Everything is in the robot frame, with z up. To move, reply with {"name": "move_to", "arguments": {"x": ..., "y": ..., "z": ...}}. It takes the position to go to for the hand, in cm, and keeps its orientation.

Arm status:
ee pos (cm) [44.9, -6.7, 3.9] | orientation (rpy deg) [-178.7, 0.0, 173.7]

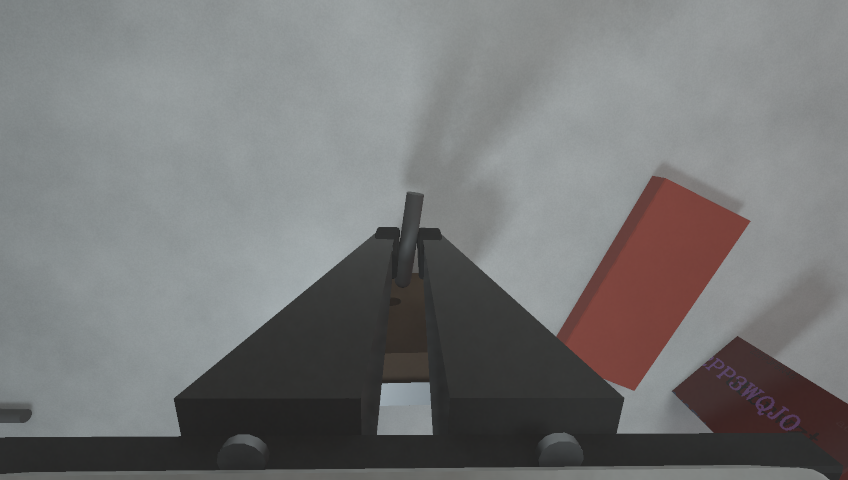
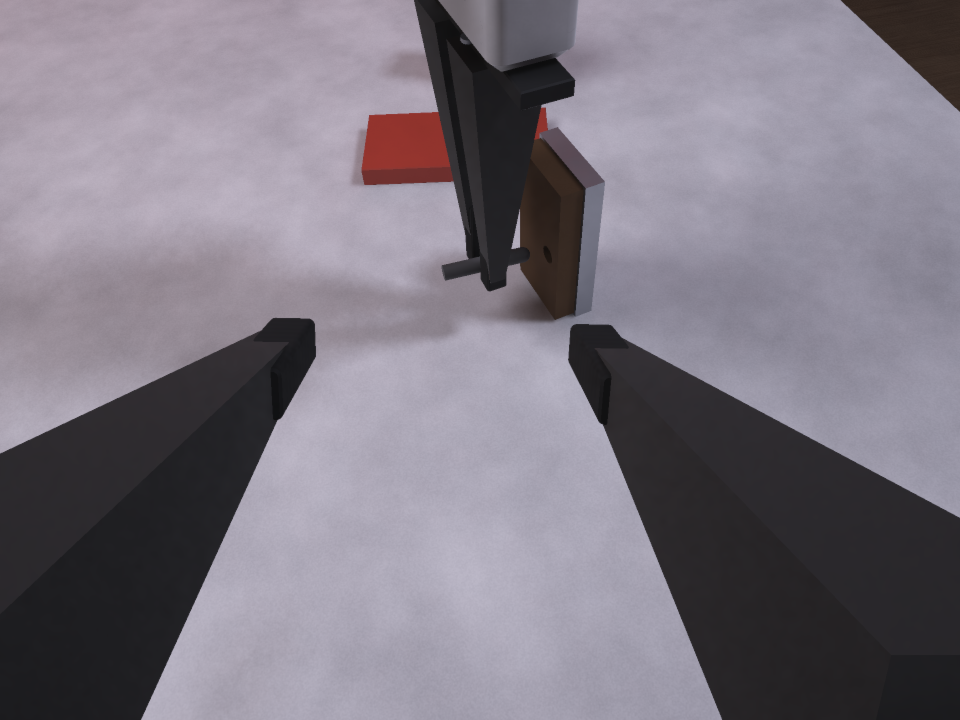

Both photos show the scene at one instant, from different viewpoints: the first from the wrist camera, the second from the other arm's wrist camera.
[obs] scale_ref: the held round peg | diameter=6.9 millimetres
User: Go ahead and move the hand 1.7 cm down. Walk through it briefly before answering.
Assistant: Now at [44.9, -6.7, 3.9]
Move by [0.0, 0.0, -1.7]
x: 44.9 + 0.0 = 44.9
y: -6.7 + 0.0 = -6.7
z: 3.9 - 1.7 = 2.2
Final answer: {"name": "move_to", "arguments": {"x": 44.9, "y": -6.7, "z": 2.2}}
